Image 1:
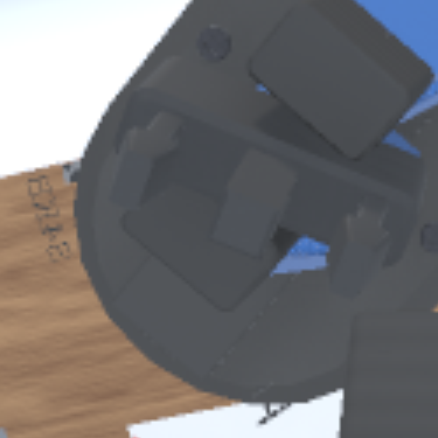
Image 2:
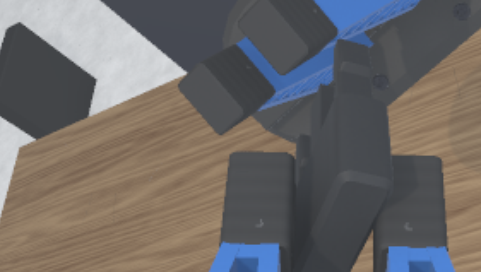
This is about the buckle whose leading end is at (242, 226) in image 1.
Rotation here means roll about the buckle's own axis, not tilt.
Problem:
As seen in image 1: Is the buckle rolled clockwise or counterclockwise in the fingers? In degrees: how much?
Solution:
17° counterclockwise

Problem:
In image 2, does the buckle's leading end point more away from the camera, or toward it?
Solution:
Away

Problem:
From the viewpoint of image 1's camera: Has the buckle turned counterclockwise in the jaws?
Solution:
Yes

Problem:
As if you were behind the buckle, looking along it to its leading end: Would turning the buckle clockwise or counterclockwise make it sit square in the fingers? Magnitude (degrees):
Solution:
17° counterclockwise

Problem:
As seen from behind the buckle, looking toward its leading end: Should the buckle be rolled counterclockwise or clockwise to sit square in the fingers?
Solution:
Counterclockwise
